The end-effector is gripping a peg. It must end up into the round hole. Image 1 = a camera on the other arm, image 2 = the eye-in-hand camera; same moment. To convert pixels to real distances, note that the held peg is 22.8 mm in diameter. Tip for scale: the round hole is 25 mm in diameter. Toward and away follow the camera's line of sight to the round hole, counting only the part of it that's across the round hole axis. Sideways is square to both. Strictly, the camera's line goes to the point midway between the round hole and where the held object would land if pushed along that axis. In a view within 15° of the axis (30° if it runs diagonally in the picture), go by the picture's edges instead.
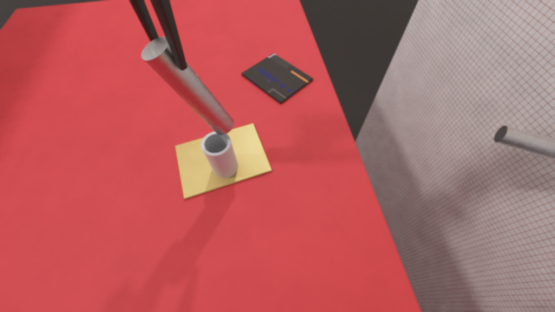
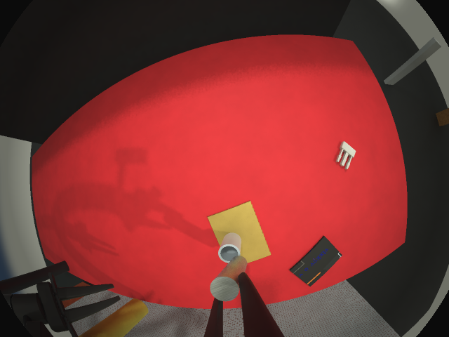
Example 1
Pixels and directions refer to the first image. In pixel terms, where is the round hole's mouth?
[216, 143]

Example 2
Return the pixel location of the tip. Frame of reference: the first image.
[224, 125]

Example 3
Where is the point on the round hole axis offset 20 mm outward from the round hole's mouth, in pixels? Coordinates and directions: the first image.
[211, 131]

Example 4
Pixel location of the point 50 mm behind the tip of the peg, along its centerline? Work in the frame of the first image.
[196, 94]

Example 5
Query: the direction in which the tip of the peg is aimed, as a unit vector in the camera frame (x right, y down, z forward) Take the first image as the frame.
[0.31, 0.44, 0.84]

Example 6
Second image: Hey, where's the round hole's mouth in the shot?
[229, 253]

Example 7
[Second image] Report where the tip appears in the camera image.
[238, 263]

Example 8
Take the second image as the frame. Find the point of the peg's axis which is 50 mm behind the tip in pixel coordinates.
[233, 273]

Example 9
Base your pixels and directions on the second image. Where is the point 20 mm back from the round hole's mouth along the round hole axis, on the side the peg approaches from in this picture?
[227, 260]

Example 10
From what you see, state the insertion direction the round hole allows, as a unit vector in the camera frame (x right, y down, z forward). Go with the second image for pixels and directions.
[0.13, 0.07, 0.99]

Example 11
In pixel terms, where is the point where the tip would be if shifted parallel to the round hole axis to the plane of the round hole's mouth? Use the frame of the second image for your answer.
[239, 259]

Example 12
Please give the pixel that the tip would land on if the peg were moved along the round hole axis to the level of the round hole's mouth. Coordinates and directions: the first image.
[226, 132]

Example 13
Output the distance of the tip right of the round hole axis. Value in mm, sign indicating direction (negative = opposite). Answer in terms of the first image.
14

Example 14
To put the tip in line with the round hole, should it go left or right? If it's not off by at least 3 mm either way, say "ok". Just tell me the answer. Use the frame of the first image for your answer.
left

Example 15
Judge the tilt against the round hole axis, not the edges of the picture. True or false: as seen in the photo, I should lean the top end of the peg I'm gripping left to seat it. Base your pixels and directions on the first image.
False

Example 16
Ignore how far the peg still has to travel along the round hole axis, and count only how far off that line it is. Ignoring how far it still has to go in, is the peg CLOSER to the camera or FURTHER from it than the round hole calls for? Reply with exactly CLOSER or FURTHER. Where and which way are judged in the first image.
FURTHER

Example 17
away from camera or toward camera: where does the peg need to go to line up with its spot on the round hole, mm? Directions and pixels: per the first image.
toward camera, 9 mm
